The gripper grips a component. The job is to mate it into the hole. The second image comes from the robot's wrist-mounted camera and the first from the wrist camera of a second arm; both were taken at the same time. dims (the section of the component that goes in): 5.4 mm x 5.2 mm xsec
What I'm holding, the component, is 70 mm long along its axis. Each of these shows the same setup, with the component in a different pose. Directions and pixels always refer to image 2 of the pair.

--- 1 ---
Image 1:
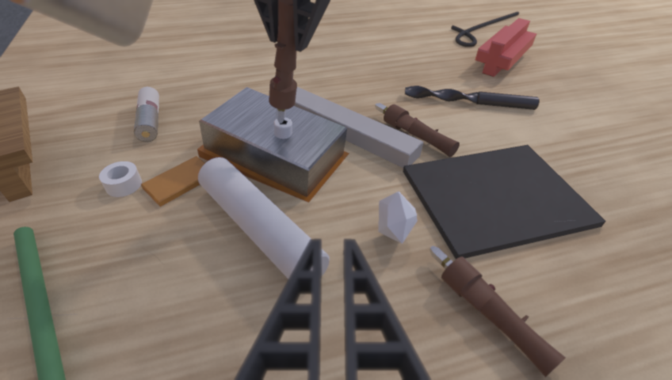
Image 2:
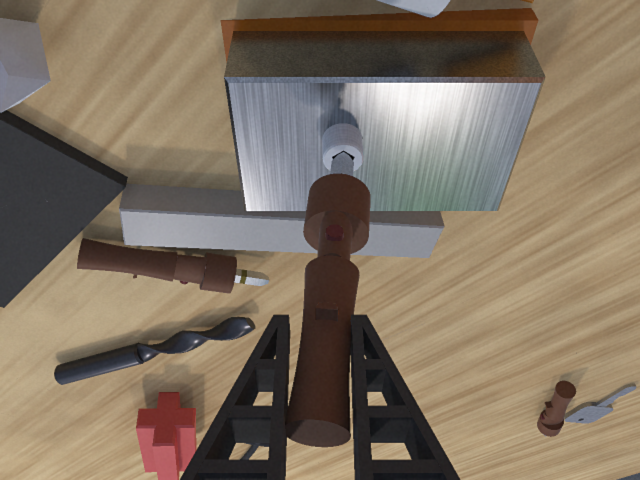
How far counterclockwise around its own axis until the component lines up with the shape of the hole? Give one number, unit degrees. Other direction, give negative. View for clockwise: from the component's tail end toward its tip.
0

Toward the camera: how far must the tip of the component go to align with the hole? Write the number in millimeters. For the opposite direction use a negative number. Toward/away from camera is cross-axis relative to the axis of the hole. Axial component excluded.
-3
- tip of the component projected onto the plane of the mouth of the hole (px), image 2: (343, 150)
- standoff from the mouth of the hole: 2 mm

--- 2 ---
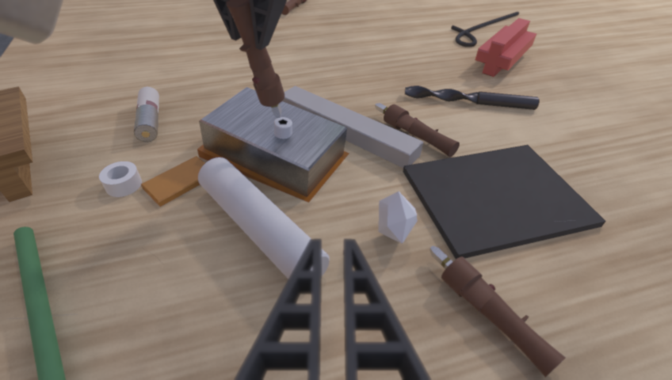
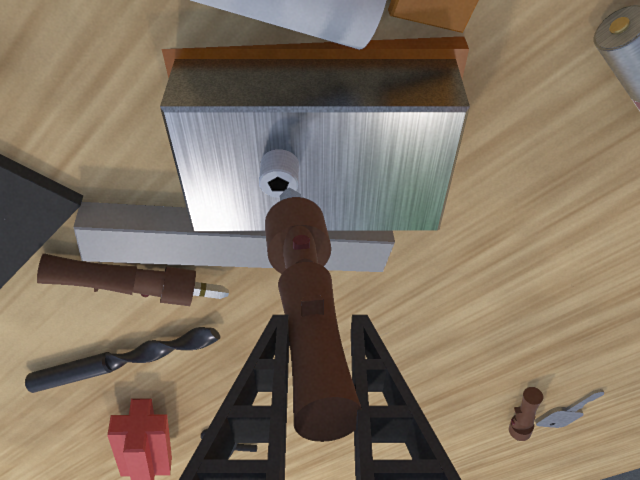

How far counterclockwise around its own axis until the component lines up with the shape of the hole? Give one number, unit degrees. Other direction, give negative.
0

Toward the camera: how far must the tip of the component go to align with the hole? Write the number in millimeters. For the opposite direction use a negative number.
0
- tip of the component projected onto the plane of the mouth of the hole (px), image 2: (289, 184)
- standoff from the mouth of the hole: 3 mm

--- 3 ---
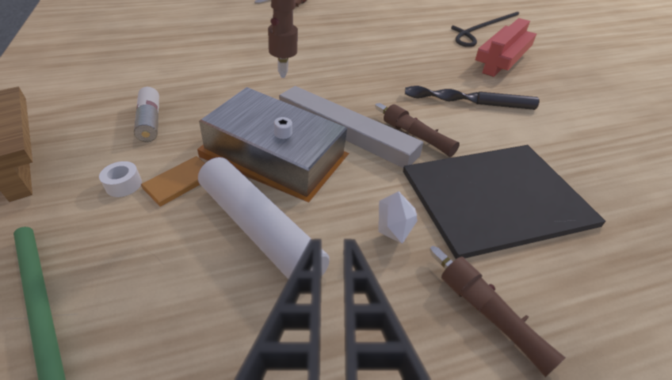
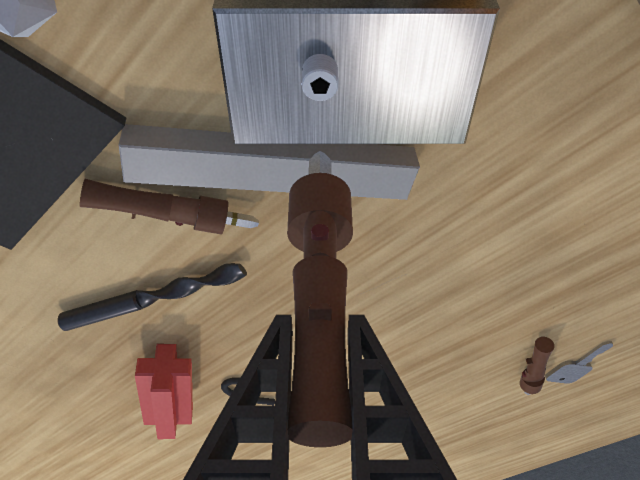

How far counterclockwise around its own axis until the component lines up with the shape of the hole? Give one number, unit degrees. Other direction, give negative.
0

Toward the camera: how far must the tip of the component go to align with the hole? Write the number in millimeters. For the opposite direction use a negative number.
0
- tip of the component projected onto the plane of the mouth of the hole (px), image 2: (320, 86)
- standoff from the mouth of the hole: 29 mm

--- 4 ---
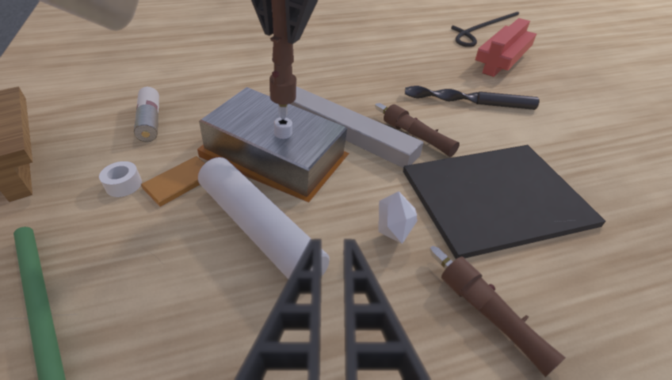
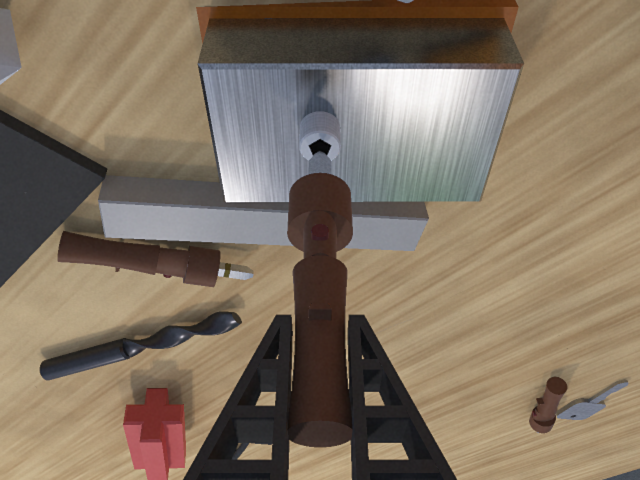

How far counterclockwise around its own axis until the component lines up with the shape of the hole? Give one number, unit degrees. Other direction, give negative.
0

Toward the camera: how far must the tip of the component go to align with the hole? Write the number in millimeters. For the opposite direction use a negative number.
0
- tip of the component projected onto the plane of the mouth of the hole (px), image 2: (320, 148)
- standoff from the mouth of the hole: 3 mm
